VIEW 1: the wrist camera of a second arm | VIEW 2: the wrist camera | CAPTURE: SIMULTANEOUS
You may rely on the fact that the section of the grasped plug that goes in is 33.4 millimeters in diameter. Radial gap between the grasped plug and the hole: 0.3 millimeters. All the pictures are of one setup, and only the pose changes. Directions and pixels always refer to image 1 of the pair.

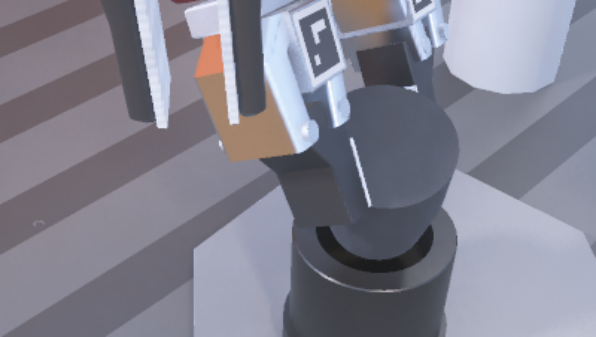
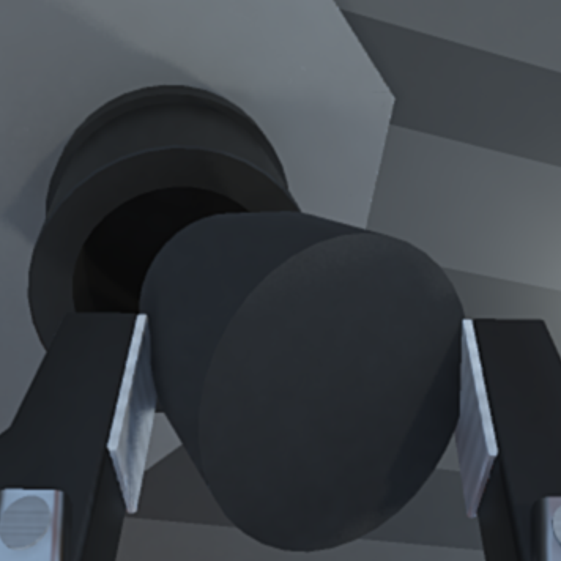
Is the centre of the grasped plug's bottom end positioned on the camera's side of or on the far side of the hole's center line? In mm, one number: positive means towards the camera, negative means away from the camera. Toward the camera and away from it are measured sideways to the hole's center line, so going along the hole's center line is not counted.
7
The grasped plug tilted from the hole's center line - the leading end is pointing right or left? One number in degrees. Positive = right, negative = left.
0
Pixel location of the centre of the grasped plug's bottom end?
[376, 217]
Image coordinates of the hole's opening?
[374, 230]
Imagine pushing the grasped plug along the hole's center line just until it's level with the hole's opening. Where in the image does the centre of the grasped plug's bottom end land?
[373, 246]

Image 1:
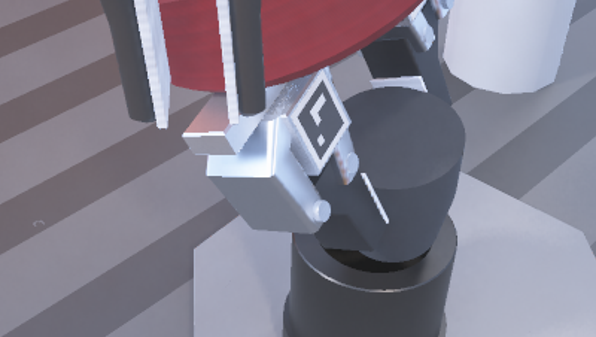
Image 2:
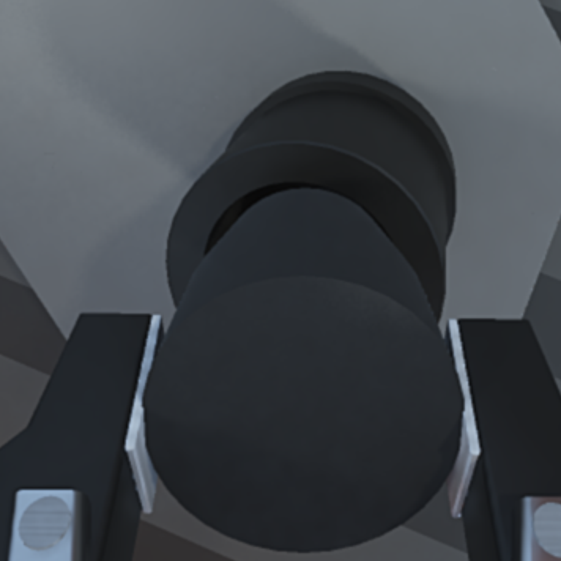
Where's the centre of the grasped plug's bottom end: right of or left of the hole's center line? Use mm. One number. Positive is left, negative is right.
-5
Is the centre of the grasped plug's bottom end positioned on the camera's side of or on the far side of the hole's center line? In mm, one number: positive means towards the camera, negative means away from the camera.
3
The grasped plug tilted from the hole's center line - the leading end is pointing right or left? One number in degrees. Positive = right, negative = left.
4
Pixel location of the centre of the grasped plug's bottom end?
[392, 224]
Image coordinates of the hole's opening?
[374, 230]
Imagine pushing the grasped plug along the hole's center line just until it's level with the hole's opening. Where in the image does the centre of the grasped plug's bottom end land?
[389, 240]
